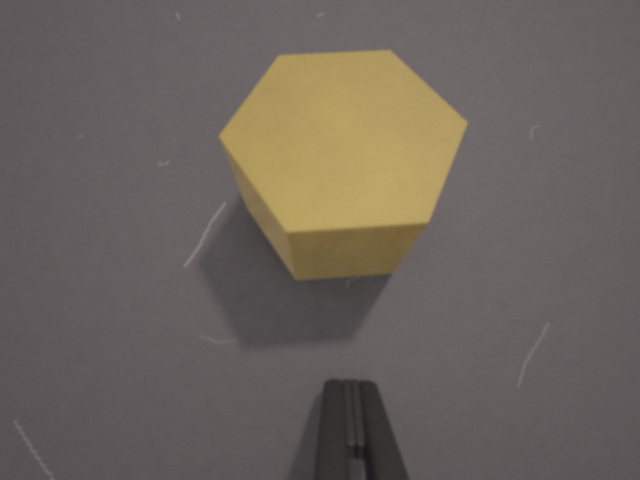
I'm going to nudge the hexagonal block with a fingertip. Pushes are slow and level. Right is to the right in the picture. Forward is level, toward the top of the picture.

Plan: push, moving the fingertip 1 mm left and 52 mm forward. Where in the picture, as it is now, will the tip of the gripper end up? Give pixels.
(342, 228)

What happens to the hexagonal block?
It slides along with almost no turn.
